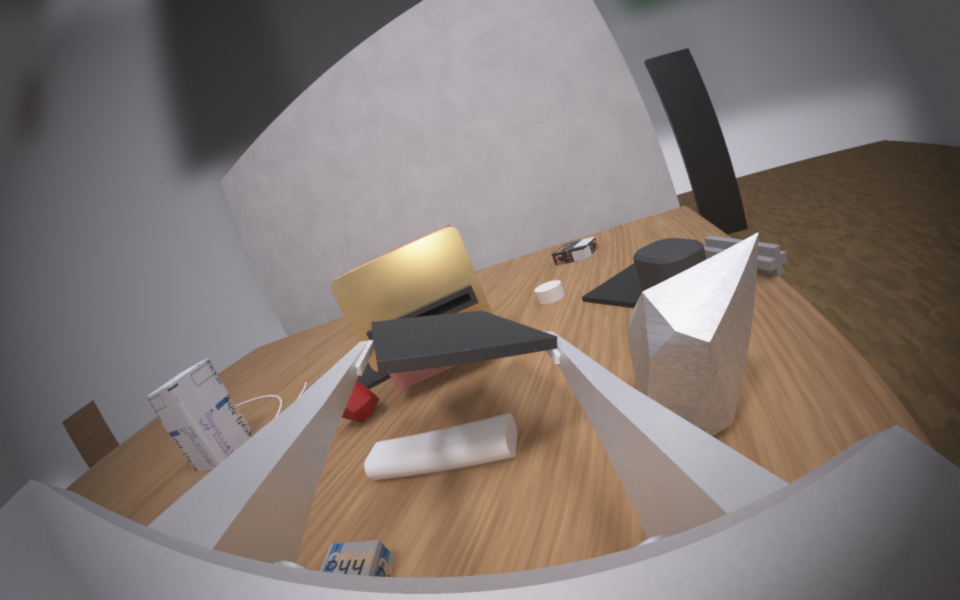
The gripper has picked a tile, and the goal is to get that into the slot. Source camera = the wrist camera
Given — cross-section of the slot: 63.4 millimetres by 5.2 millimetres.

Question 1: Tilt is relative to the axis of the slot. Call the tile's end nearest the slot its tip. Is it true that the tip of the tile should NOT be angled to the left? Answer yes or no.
yes

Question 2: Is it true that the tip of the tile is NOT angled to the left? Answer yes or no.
no

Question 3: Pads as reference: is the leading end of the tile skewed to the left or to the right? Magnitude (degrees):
Left, 14 degrees

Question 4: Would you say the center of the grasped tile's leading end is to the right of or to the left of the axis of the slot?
Right

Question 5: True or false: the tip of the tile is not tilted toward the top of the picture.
True

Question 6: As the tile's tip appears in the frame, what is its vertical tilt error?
Tip tilted down

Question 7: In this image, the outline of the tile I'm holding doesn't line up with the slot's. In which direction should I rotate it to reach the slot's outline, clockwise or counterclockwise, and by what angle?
Counterclockwise, 21°.

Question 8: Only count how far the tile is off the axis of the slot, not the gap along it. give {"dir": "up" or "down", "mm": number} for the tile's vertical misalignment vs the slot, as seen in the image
{"dir": "up", "mm": 2.9}

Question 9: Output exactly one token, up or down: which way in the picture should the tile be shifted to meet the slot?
down
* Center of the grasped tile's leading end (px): (428, 319)
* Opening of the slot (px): (421, 318)
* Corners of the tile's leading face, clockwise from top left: (371, 321), (481, 310), (482, 318), (371, 330)
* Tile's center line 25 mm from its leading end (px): (437, 327)
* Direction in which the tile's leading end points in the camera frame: [-0.32, -0.08, 0.95]

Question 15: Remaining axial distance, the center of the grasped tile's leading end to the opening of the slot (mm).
Can't tell exactly when looking along the axis: about 0 to 19 mm. A look from the side would settle it.
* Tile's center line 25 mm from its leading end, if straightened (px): (429, 332)
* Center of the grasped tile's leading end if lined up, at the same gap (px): (422, 325)
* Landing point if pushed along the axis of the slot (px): (427, 313)
